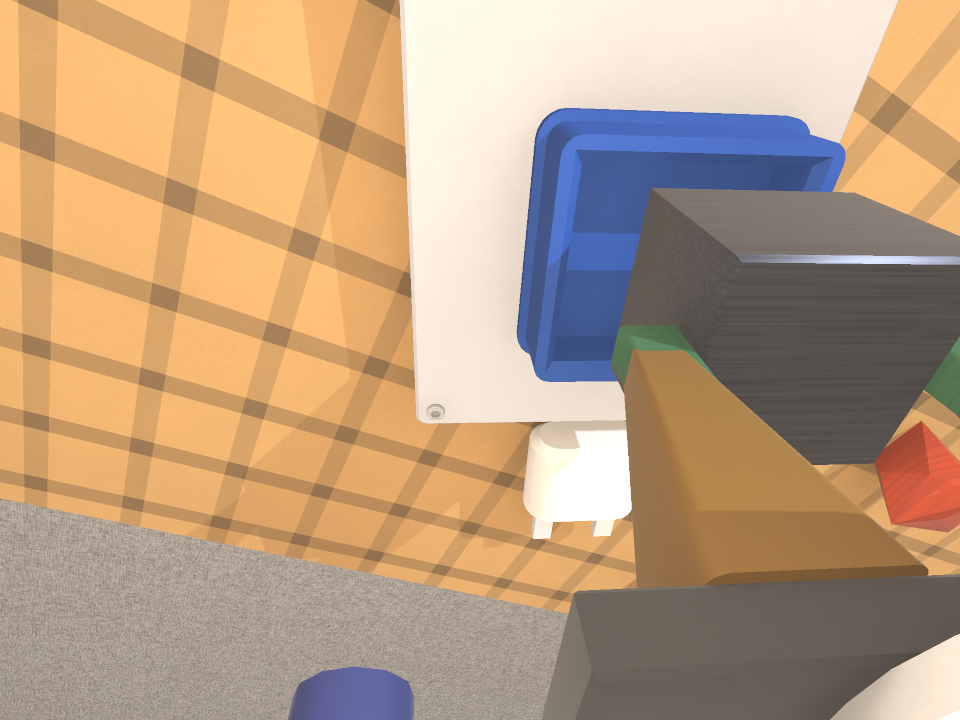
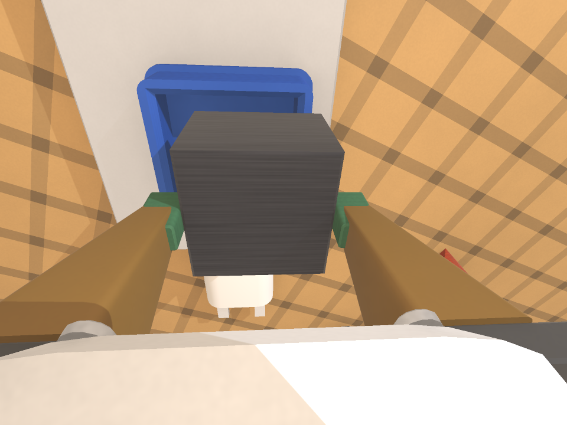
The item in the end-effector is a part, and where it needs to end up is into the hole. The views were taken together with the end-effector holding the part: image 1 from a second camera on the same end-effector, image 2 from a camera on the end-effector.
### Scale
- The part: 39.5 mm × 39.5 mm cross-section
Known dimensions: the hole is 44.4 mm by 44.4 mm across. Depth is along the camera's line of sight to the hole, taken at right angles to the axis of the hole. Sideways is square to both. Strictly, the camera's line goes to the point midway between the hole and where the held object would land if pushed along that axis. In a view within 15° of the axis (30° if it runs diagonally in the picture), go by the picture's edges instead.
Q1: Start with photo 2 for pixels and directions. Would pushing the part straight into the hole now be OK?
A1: No. Move the part 9.8 mm left. Then push it straight in.
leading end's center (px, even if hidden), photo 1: (719,285)
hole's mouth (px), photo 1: (673,277)
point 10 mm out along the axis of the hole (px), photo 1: (693,299)
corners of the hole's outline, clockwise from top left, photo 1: (585,161), (819,168), (740,364), (554,365)
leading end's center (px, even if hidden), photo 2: (259,168)
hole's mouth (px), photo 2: (231,163)
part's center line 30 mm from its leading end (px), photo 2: (259,217)
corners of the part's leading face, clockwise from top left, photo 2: (198,112), (318,115), (307,212), (210,213)
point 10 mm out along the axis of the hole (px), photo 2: (229,176)
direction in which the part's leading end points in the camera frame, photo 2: [-0.07, -0.56, 0.83]
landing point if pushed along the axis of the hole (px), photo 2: (259,167)
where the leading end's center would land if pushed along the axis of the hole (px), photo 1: (716,282)
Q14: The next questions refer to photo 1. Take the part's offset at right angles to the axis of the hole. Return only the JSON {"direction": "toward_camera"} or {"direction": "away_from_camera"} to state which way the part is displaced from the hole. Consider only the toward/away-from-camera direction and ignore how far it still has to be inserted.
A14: {"direction": "away_from_camera"}
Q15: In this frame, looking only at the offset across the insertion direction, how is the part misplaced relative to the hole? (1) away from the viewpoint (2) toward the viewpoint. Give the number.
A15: 1
